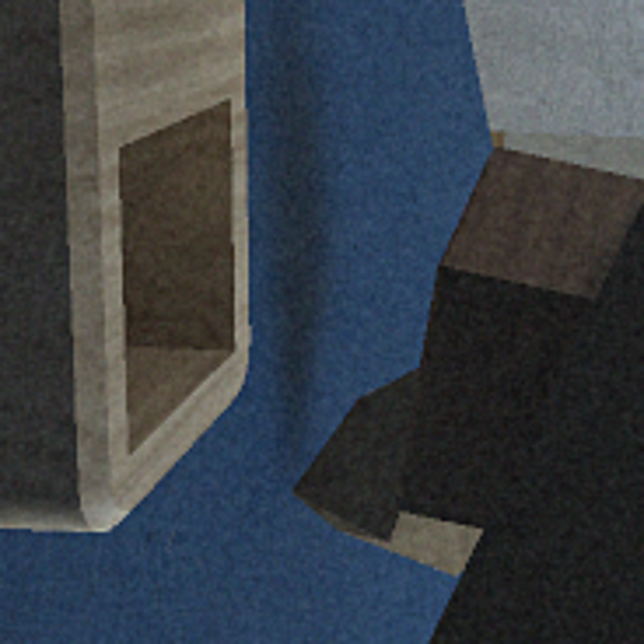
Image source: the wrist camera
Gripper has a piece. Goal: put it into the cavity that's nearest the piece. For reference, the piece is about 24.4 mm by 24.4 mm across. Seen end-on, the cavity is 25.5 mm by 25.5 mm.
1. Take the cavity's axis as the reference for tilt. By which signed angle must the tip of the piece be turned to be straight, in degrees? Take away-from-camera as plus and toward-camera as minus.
+4°
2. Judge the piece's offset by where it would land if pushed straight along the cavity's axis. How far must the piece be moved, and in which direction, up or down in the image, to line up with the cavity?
4.0 mm up
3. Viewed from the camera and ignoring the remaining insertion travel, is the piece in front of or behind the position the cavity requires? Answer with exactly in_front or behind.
behind
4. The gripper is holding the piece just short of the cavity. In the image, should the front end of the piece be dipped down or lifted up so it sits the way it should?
down
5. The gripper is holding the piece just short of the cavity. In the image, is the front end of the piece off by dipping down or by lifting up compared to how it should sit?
up
